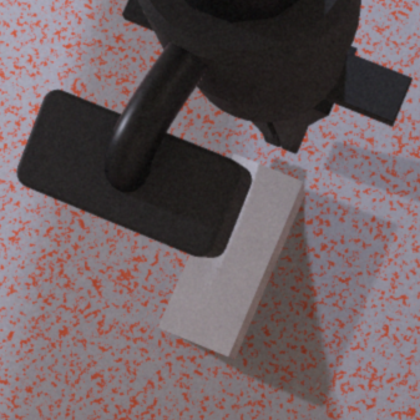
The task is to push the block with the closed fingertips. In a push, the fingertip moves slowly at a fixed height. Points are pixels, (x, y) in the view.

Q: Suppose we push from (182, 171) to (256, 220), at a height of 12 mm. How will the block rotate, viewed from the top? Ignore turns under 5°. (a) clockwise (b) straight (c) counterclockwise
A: a
